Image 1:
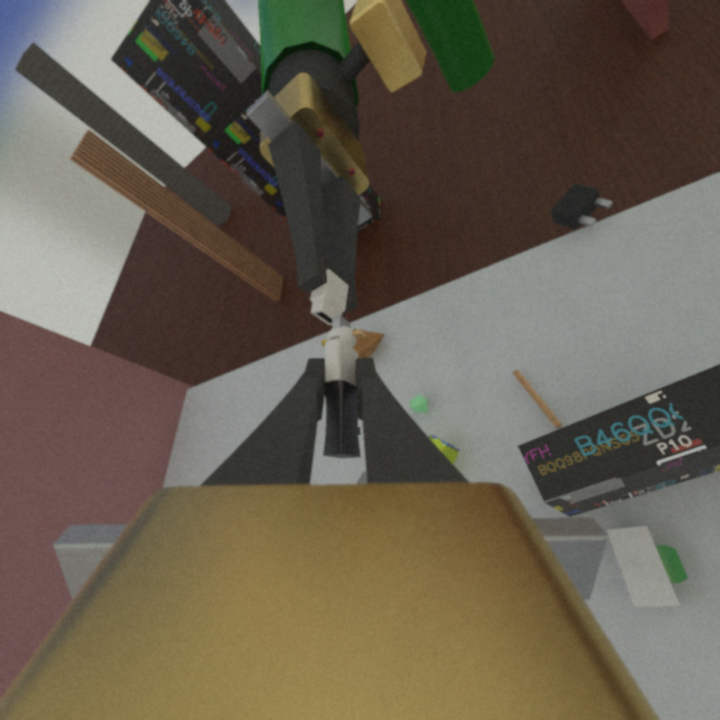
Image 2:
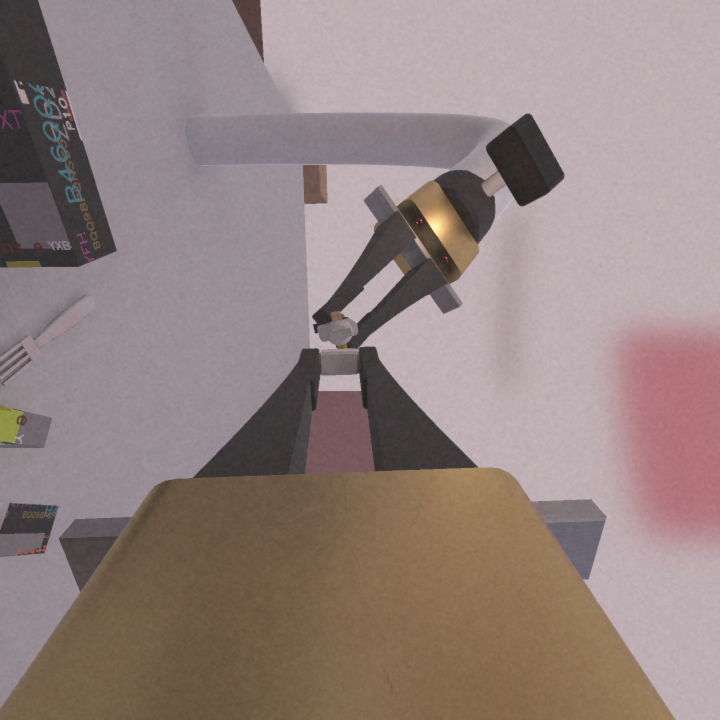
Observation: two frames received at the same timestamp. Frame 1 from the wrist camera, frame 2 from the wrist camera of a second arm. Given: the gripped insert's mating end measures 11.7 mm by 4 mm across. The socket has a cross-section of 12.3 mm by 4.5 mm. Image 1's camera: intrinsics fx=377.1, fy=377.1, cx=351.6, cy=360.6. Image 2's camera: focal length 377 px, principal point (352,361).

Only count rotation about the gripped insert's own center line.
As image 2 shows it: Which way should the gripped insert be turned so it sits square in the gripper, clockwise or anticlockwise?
Anticlockwise

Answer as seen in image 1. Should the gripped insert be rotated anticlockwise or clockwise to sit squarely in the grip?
Clockwise

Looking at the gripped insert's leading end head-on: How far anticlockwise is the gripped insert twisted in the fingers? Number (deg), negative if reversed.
-27
